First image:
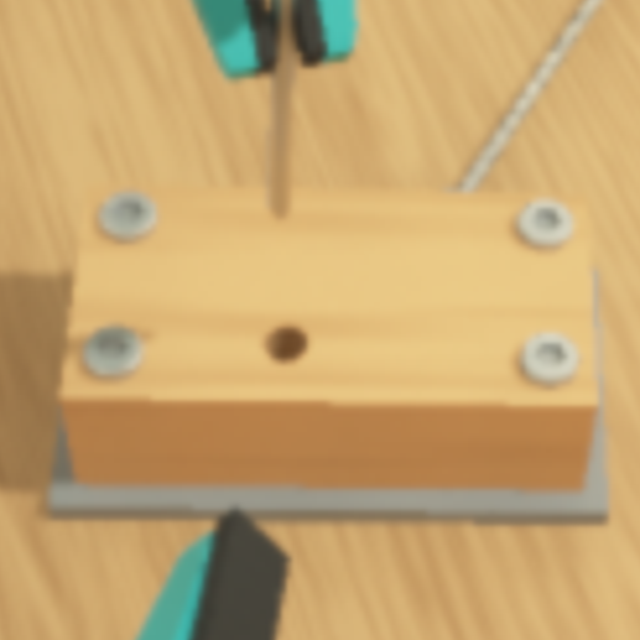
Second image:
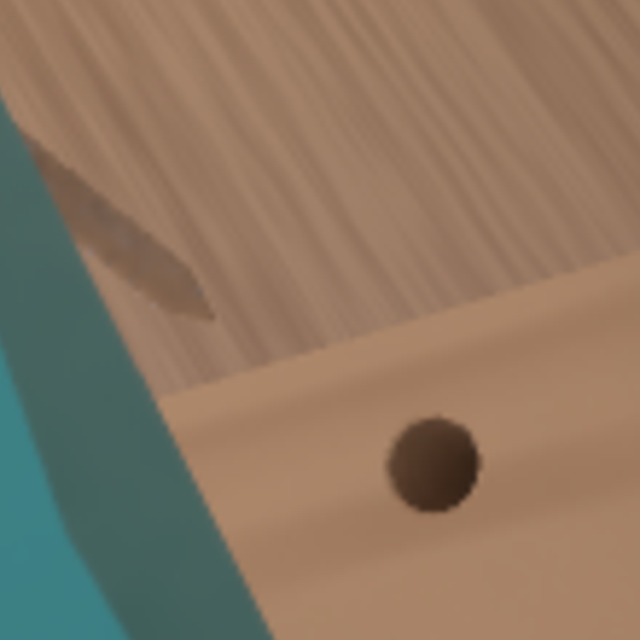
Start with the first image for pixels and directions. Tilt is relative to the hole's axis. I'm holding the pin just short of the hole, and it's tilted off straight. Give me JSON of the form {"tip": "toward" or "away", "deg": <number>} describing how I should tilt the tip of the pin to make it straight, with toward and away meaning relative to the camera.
{"tip": "toward", "deg": 10}
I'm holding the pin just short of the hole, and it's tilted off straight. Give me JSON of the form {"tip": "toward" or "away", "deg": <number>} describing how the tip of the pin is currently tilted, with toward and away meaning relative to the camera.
{"tip": "away", "deg": 10}
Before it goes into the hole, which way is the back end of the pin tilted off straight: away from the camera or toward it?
The back end is tilted 10° toward the camera.
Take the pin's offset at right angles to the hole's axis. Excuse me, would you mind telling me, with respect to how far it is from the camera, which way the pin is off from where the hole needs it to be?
Too near the camera
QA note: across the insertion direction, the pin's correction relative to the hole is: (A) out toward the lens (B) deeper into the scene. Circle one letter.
B
